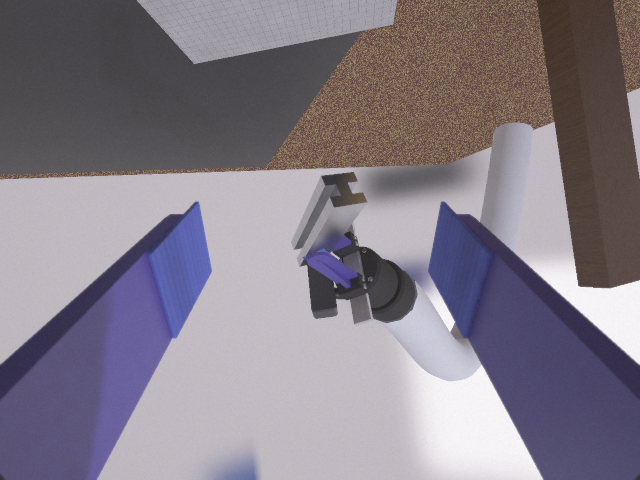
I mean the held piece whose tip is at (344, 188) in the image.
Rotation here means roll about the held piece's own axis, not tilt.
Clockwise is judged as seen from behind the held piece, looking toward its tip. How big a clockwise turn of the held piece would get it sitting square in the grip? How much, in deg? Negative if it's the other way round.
-16

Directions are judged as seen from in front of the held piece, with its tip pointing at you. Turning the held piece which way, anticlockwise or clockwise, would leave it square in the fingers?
Clockwise
